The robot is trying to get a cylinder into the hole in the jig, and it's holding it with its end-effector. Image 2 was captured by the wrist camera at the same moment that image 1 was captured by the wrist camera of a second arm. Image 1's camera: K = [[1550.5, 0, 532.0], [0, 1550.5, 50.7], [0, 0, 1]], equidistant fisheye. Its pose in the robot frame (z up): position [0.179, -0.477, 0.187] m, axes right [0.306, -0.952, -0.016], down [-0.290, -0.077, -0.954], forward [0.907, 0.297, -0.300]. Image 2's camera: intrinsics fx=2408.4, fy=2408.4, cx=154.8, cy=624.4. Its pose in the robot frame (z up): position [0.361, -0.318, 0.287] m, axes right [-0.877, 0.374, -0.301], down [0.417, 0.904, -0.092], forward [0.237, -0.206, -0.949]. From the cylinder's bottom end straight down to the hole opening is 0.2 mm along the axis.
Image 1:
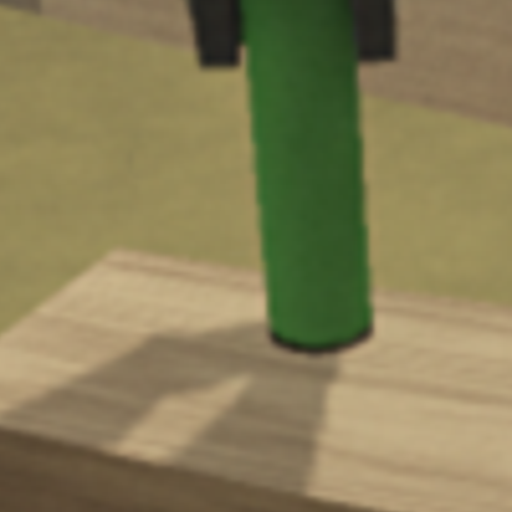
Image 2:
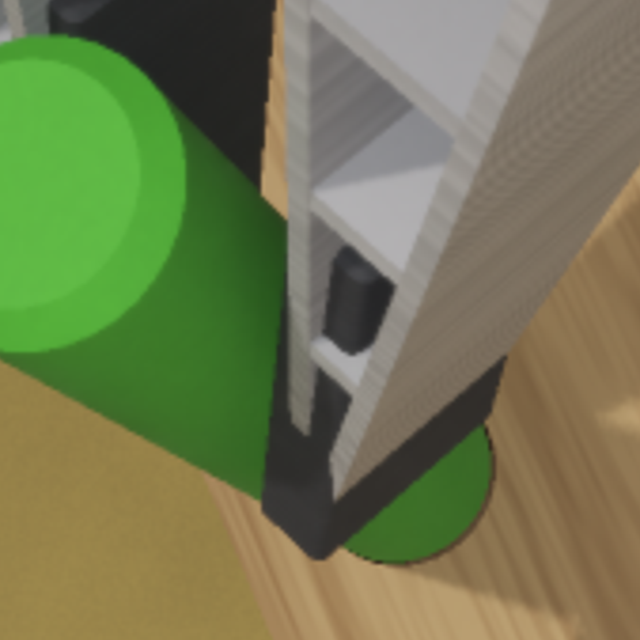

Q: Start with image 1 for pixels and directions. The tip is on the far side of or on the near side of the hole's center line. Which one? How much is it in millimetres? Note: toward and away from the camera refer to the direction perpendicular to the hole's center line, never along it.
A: 0 mm
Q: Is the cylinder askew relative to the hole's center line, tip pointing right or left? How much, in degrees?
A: 0°
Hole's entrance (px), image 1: (321, 329)
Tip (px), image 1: (321, 328)
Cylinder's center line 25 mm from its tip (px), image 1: (311, 193)
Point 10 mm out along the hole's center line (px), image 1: (317, 276)
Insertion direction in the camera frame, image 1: [0.02, 0.95, 0.30]
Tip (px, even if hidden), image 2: (400, 470)
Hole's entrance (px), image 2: (400, 471)
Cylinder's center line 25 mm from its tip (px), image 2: (340, 425)
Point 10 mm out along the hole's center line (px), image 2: (378, 454)
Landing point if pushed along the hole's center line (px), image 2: (400, 471)
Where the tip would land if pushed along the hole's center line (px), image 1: (321, 329)
